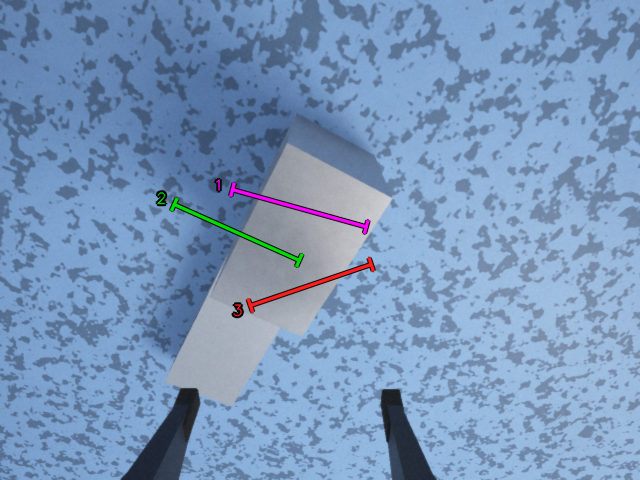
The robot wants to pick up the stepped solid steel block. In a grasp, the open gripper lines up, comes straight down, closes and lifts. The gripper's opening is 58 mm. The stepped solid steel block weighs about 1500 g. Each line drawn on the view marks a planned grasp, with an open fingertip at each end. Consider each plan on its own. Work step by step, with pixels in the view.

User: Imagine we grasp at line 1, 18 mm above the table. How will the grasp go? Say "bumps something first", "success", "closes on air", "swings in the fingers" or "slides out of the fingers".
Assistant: Open fingertips: (232, 189) and (366, 226)
Way in: clear.
The fingers overlap it by 35 mm from their tips.
Width at the pads: 40 mm
Once gripped, the pads press on it about 10° from head-on.
Weight: about 1500 g
Center of mass: (275, 259), 25 mm horizontally from the middle of where it's gripped
That's more twist than the pads can resist.
Answer: swings in the fingers

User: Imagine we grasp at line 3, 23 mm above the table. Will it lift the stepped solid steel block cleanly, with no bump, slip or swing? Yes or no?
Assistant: Open fingertips: (250, 305) and (371, 264)
Way in: clear.
The fingers overlap it by 29 mm from their tips.
They meet a corner or a slope.
That's too steep for friction to hold.
Answer: No
